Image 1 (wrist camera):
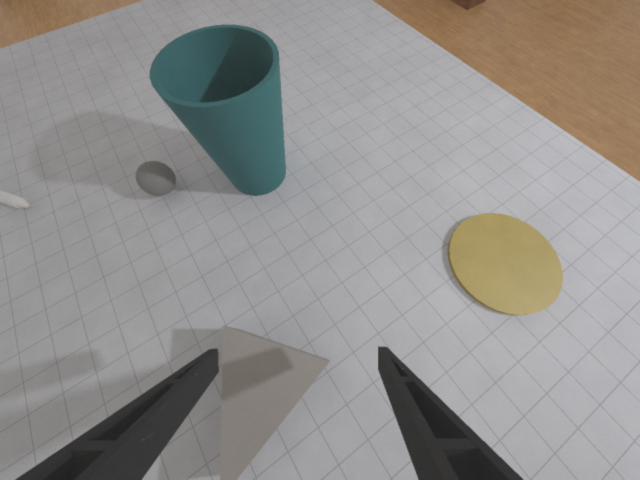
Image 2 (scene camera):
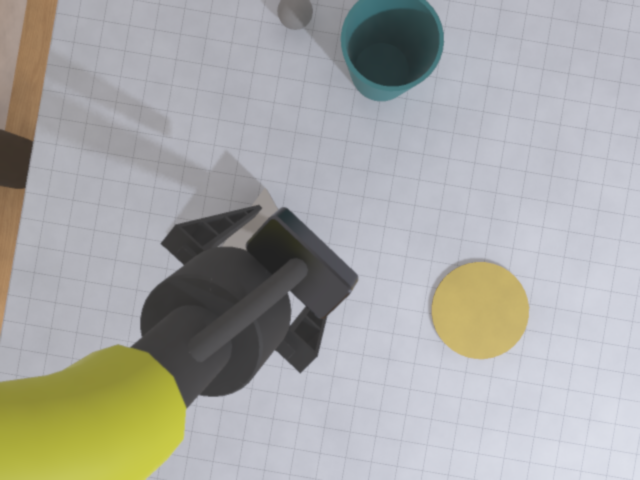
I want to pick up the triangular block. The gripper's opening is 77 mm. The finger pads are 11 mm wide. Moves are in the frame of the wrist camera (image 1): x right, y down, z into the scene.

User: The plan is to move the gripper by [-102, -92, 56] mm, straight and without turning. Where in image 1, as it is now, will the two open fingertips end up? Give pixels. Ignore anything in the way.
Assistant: [106, 191] and [213, 189]

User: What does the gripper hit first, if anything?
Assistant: Nothing

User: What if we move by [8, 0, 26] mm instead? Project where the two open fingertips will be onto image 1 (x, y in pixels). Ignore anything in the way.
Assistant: [249, 339] and [381, 337]

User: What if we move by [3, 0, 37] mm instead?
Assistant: [247, 332] and [369, 330]

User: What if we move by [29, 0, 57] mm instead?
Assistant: [291, 321] and [400, 319]
